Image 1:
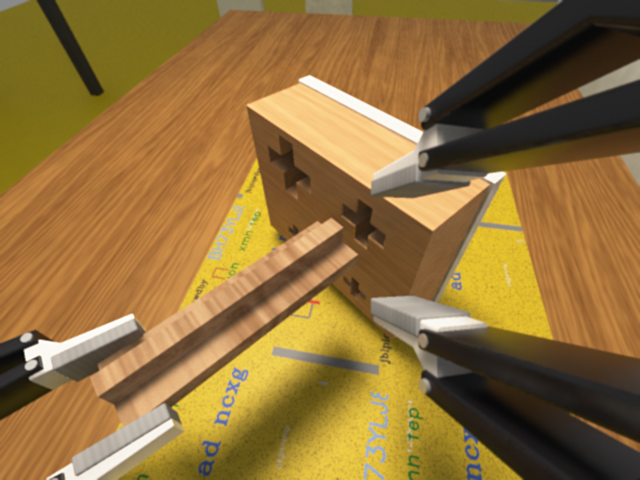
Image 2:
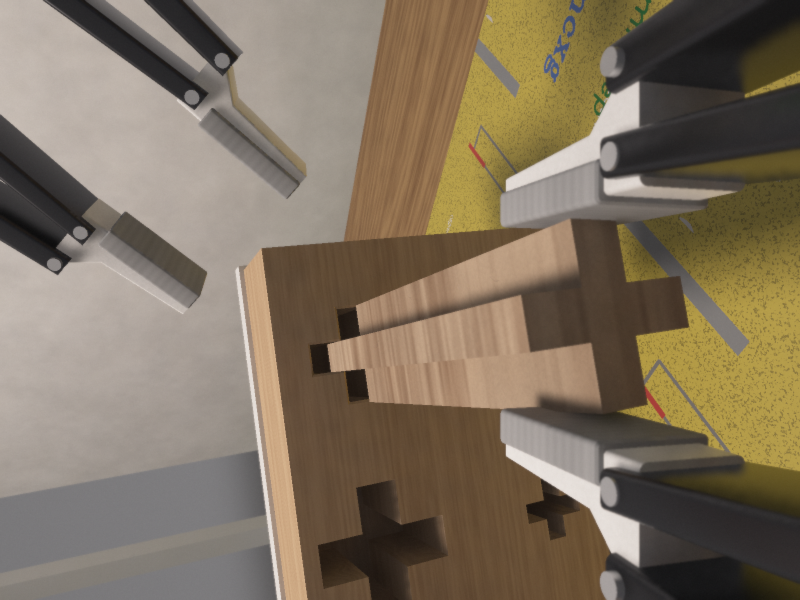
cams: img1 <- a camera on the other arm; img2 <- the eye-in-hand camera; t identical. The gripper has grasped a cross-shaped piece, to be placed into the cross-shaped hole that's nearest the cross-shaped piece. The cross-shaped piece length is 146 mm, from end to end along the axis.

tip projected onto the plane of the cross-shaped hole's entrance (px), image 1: [361, 225]
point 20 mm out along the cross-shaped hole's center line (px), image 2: [371, 350]
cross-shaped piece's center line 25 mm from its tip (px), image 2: [397, 347]
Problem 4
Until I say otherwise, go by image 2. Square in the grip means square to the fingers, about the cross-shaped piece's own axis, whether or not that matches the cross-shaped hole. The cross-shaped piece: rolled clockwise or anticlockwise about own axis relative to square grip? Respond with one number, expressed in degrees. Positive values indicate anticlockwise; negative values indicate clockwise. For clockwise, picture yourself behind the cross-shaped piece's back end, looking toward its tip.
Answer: 6
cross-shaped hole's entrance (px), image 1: [361, 225]
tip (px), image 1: [336, 242]
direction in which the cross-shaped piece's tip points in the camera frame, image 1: [0.75, -0.52, 0.41]
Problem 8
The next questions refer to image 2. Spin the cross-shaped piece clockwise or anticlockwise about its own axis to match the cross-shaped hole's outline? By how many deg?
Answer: 0 deg
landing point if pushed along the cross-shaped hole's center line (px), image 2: [358, 354]
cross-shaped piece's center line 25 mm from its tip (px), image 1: [307, 262]
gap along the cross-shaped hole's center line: 23.4 mm
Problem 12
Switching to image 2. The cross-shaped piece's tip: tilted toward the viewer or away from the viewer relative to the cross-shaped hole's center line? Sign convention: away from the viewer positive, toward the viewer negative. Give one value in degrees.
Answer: 0
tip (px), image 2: [375, 351]
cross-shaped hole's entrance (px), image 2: [357, 353]
